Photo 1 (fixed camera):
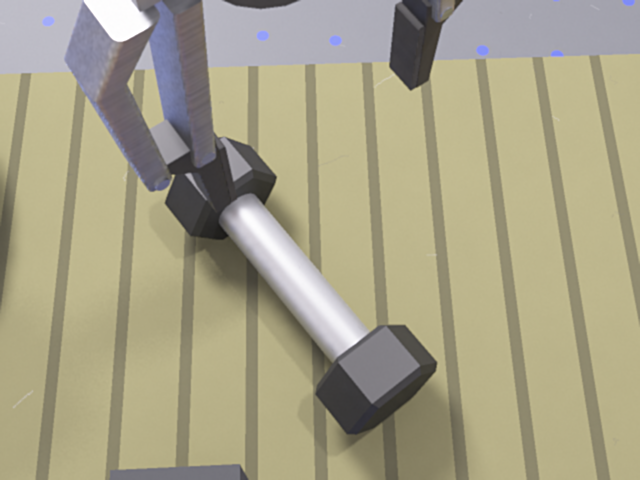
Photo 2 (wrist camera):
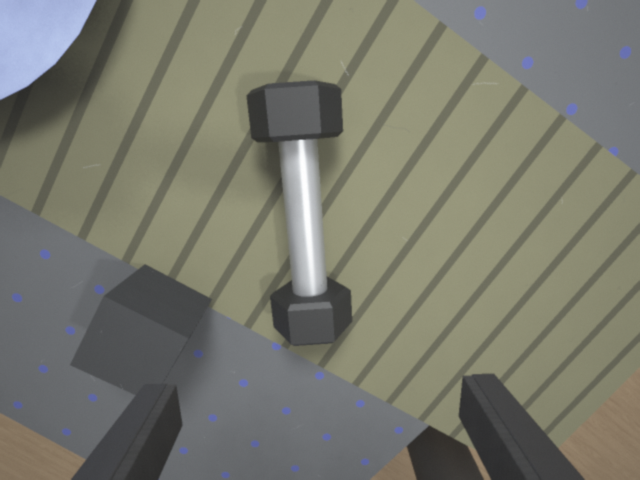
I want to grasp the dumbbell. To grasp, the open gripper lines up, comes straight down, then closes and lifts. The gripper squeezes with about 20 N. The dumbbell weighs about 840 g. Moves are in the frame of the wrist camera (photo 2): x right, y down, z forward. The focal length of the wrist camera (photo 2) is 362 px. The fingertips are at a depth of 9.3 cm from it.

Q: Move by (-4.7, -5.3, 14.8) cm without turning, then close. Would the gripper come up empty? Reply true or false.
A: true

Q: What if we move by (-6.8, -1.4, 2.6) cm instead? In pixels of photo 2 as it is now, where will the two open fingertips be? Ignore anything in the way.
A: (4, 324) and (224, 318)

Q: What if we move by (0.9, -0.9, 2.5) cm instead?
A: (238, 342) and (457, 336)
